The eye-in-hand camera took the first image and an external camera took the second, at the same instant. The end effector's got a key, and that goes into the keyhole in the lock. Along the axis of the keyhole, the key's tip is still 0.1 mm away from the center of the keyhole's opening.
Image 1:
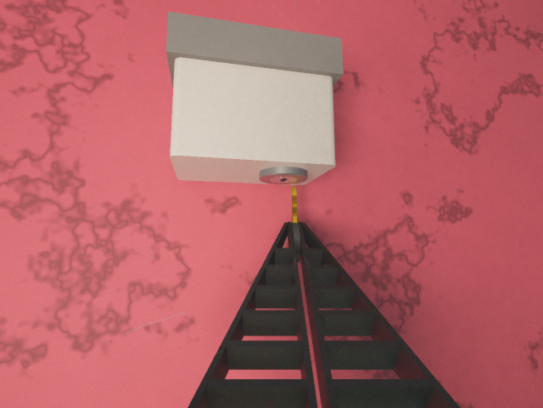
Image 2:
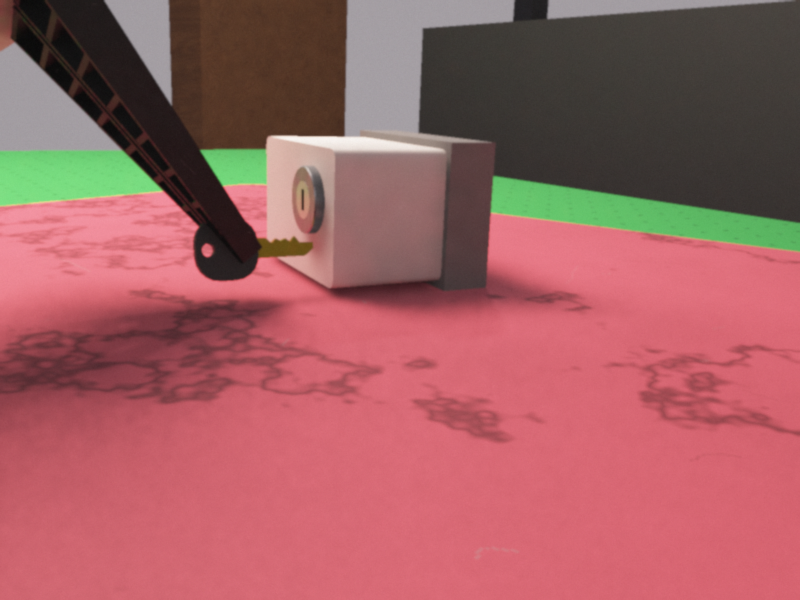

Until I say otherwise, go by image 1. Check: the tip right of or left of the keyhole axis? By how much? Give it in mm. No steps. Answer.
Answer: 5.3 mm right
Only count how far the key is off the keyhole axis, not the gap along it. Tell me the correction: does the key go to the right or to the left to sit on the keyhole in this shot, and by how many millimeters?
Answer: To the left, 5.3 millimeters
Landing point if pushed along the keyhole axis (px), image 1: [294, 186]
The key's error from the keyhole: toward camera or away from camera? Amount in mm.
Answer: Away from camera, 15.9 mm.
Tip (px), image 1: [294, 186]
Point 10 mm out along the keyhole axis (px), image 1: [283, 200]
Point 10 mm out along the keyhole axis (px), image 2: [274, 200]
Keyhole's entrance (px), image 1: [283, 179]
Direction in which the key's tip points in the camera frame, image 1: [0.00, -0.99, 0.15]
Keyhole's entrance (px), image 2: [302, 199]
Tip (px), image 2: [312, 245]
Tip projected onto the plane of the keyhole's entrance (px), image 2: [312, 245]
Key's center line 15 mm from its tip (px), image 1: [294, 215]
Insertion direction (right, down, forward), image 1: [0.00, -0.99, 0.15]
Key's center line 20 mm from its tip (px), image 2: [253, 248]
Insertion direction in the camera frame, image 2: [0.89, -0.08, 0.45]
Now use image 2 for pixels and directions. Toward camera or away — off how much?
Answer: 7.1 mm toward the camera.
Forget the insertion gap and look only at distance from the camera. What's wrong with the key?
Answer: Too close to the camera.
